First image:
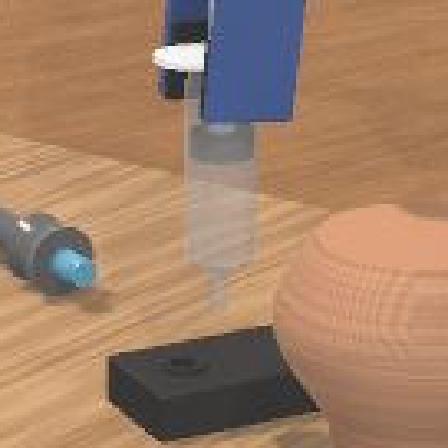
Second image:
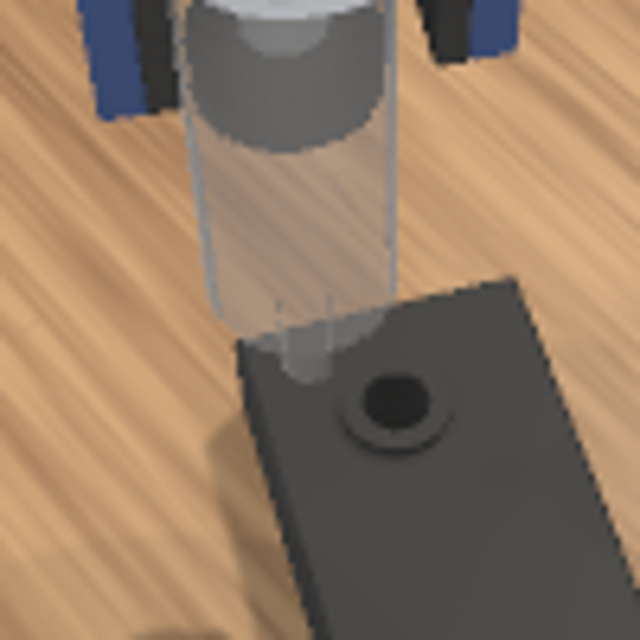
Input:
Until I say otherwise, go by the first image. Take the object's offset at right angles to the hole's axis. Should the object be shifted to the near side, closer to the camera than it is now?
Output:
No

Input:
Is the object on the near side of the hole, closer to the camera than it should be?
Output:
Yes

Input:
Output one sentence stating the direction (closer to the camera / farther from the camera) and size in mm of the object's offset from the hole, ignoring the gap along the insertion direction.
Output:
The object is 6 mm closer to the camera.

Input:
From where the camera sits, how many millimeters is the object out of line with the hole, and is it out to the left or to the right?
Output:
8 mm, to the right
